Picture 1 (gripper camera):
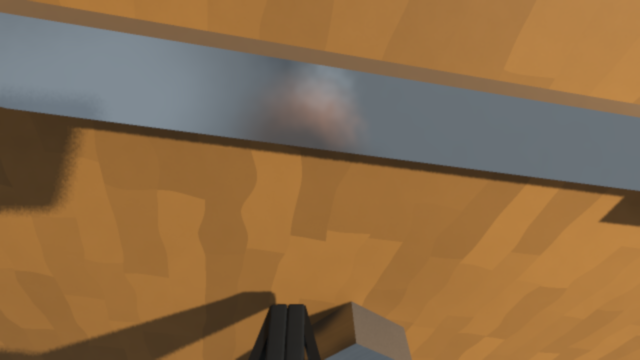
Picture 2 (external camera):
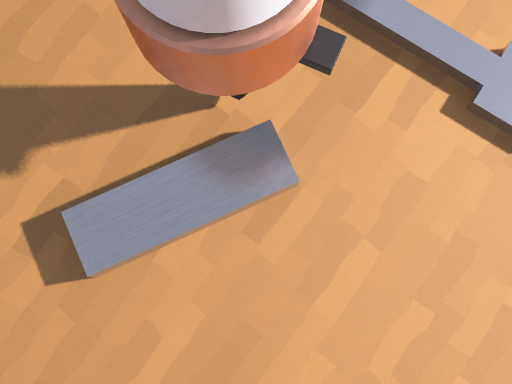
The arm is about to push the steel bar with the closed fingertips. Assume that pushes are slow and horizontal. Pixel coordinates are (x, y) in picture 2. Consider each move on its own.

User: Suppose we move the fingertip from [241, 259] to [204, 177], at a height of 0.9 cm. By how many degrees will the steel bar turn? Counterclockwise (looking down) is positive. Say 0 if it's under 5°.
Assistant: 29

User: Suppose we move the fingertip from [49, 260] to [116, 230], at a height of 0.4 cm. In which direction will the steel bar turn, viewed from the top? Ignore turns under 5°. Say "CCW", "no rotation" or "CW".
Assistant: no rotation

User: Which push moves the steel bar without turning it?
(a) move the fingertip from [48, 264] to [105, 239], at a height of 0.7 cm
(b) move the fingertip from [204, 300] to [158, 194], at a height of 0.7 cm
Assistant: (a)

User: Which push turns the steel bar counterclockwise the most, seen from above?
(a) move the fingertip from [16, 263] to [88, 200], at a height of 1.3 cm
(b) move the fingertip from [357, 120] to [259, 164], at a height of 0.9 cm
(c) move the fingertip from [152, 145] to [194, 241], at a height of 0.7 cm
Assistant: (c)

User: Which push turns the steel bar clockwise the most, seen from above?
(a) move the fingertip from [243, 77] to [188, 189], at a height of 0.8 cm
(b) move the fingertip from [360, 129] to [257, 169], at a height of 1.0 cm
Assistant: (a)

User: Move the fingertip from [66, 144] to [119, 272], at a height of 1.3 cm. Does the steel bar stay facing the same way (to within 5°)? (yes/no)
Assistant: no
